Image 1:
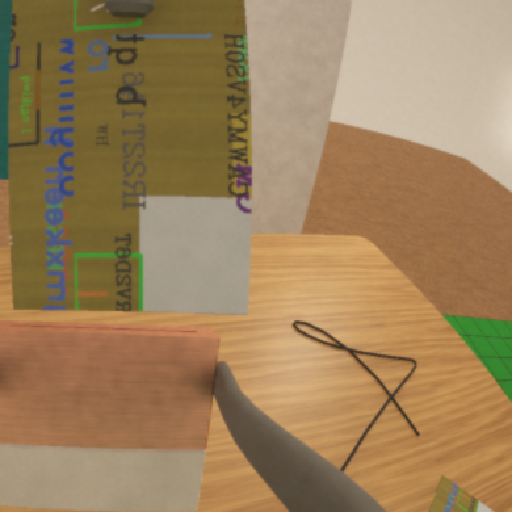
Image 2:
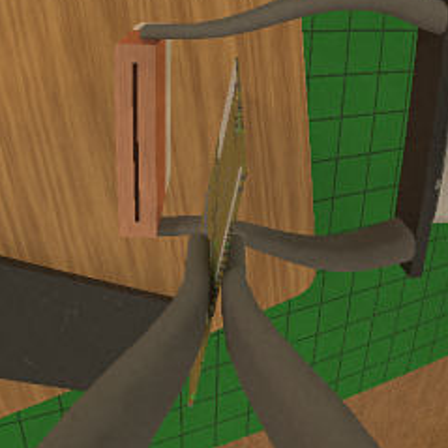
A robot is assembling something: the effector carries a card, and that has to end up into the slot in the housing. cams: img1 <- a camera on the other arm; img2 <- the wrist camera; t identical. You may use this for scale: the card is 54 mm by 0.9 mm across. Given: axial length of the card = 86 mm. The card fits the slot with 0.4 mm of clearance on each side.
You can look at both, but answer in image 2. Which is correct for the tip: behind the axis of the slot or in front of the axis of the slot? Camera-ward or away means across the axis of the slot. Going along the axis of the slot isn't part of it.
in front
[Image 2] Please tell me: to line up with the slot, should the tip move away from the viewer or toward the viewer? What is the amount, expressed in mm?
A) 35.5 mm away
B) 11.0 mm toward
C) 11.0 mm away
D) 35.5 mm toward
C
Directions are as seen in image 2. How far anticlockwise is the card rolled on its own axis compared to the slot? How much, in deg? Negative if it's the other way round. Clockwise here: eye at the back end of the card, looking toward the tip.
-9
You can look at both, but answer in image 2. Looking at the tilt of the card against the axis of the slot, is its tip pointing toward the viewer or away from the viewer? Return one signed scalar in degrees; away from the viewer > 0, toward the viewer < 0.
-3
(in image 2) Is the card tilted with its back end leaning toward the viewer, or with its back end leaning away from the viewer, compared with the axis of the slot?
away
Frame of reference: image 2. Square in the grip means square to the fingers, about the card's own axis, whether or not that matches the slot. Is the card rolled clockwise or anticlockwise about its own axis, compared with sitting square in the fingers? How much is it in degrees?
clockwise, 9°
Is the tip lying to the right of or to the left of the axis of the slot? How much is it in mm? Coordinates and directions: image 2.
right, 25.2 mm
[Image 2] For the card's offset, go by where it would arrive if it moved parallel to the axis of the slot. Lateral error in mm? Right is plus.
25.2 mm
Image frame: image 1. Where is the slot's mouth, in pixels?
[103, 328]
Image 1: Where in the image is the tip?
[127, 311]
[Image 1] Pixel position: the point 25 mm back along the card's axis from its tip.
[126, 199]
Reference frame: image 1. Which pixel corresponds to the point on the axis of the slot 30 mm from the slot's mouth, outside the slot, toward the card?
[107, 223]
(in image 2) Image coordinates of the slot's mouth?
[135, 145]
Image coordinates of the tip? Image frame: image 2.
[219, 141]
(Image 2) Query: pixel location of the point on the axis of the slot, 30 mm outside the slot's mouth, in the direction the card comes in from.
[121, 178]
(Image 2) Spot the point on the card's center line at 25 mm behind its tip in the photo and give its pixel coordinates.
[217, 173]
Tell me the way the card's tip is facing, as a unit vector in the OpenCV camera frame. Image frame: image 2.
[-0.02, -0.46, 0.89]
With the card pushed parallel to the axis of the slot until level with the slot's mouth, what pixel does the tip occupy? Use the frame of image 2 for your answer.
[219, 132]
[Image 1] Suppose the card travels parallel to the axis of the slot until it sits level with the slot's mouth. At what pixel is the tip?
[124, 355]
